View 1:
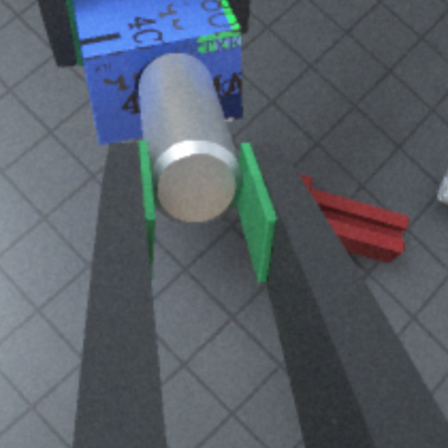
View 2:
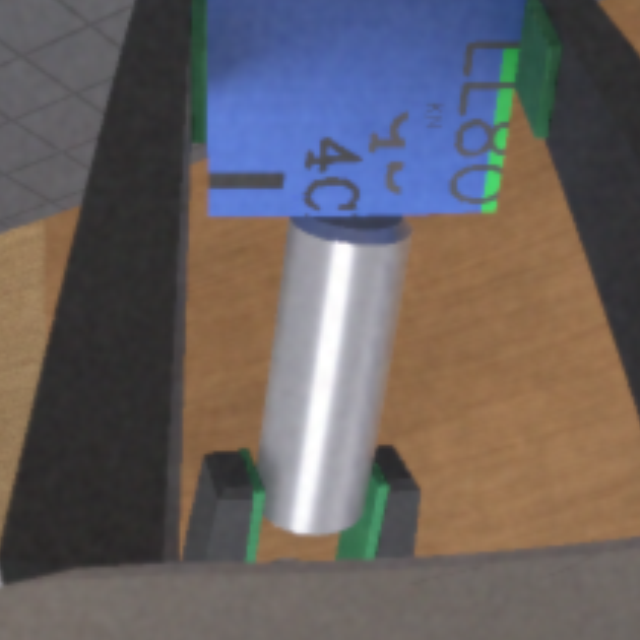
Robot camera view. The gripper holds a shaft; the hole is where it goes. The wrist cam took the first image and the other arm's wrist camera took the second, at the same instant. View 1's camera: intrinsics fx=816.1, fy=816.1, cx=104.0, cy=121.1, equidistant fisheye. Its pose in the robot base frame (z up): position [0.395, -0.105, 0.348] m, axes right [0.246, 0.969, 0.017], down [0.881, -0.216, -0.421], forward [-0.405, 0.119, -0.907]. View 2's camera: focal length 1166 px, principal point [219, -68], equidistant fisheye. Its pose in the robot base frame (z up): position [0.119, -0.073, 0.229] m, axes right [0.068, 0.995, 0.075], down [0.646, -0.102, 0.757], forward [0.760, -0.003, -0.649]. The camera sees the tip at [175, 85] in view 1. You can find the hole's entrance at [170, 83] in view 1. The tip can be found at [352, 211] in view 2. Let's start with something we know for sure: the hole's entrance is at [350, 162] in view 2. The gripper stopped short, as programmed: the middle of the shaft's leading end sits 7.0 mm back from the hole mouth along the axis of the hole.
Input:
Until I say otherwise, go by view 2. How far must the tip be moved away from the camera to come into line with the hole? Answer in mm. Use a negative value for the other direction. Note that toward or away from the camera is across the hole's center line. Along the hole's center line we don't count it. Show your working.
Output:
View 2: tip at [352, 211], hole at [350, 162]
View 1: tip at [175, 85], hole at [170, 83]
Let g be the gap along the axis, d the offset away from view 2's camera, and s the offset to the right in view 2
s ≈ 1.0 mm
In view 2 it looks 8.3 mm out along the axis: 0.82 g - 0.57 d = 8.3
In view 1 it looks 1.0 mm out along the axis: 0.63 g + 0.78 d + 0.03 s = 1.0
Solving: g = 7.0 mm, d = -4.4 mm
=> 4.4

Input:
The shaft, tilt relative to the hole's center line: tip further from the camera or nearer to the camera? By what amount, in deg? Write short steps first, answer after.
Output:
Tip at [352, 211]
50 mm back along its center line: [315, 459]
If it were straight, that would be at [335, 411]
The difference has a component of 57.4 px nearer to the camera
At about 3.86 px/mm, that's 57.4 / 3.86 = 14.9 mm
Its back end leans asin(14.9 / 50) = 17° that way, so its tip points further from the camera
=> further, 17°

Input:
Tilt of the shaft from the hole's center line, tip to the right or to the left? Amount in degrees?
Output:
right, 3°
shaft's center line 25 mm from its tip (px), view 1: [182, 120]
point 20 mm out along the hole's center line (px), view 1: [184, 126]
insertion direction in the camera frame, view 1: [-0.14, -0.63, 0.76]
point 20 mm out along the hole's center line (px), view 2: [343, 253]
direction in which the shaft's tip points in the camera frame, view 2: [0.10, -0.99, -0.12]
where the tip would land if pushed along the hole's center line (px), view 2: [355, 177]
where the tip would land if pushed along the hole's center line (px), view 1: [170, 71]

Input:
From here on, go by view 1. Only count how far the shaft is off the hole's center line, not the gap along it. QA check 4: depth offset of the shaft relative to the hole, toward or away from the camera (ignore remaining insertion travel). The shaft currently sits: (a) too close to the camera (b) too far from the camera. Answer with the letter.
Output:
a

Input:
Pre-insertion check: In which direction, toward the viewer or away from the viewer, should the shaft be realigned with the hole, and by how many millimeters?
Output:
Away from the viewer, 4.3 mm
